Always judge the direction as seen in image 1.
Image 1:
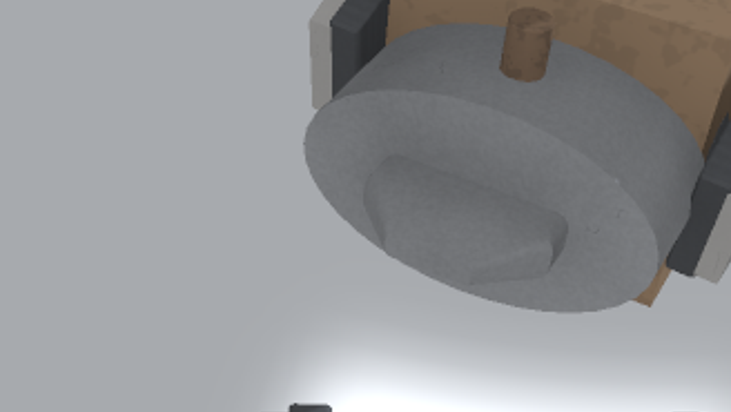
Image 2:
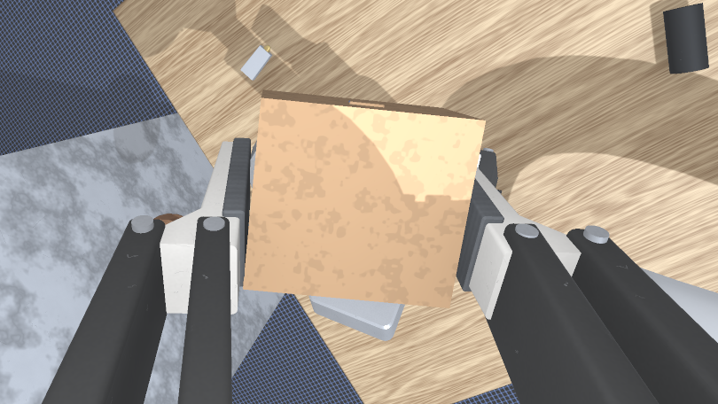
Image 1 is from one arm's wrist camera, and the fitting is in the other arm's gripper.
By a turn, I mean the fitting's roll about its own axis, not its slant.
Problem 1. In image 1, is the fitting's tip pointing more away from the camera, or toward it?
toward

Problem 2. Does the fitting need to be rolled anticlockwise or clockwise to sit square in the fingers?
clockwise
